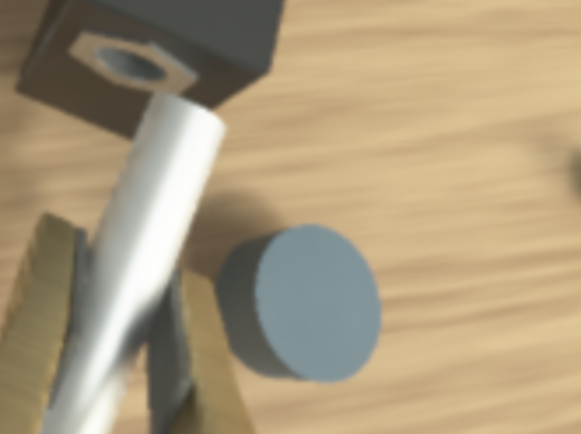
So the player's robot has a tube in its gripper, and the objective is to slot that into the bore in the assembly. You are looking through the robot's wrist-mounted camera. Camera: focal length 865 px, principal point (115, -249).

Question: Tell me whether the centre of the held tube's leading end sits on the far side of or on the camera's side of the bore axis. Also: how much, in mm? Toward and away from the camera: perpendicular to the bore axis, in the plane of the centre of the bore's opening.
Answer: Unclear from this view: somewhere between 12 mm to the camera's side and 2 mm to the camera's side. A closer look or another angle would help.

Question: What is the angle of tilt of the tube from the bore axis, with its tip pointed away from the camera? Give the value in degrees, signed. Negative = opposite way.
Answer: -6

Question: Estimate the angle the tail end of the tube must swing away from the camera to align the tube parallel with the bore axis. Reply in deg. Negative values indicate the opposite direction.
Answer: -6

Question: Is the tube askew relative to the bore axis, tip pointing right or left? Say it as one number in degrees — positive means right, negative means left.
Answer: 7

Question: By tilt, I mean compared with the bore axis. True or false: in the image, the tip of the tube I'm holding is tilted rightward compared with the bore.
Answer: True
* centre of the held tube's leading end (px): (189, 111)
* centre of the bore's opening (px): (130, 65)
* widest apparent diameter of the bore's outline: 76 px
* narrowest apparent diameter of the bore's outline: 25 px
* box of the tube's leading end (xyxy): [154, 91, 225, 130]
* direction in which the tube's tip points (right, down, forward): [0.43, -0.76, 0.48]
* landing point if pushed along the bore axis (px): (197, 81)
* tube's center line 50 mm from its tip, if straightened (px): (114, 398)
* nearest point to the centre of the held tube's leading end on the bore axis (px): (121, 94)
